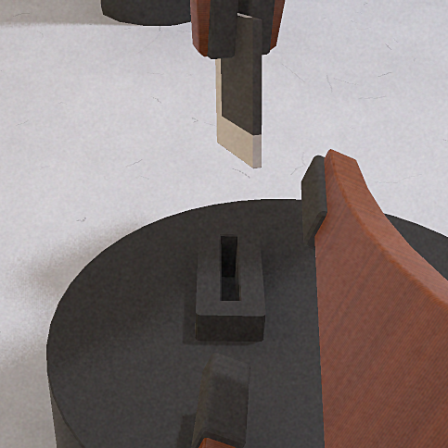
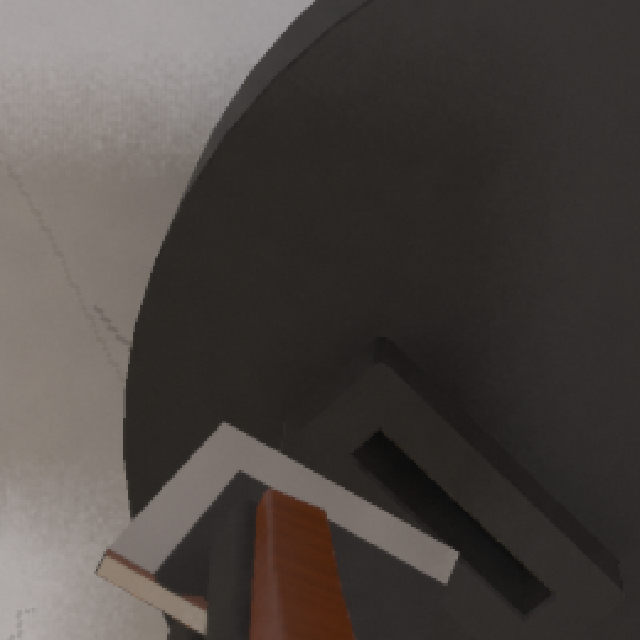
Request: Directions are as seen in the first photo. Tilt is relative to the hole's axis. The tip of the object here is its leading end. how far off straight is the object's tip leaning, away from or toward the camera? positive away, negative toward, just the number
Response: -11°
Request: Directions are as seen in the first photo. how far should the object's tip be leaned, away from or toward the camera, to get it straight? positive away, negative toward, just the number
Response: +11°
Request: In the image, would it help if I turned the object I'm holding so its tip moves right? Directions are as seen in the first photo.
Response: No
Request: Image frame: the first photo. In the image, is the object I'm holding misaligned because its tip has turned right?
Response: Yes
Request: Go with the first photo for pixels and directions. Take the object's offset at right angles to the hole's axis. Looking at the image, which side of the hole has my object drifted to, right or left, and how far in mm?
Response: Right, 0.6 mm
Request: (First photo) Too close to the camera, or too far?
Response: Too far.
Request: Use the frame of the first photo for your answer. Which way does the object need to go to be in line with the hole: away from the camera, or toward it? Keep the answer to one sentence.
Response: It needs to go toward the camera.
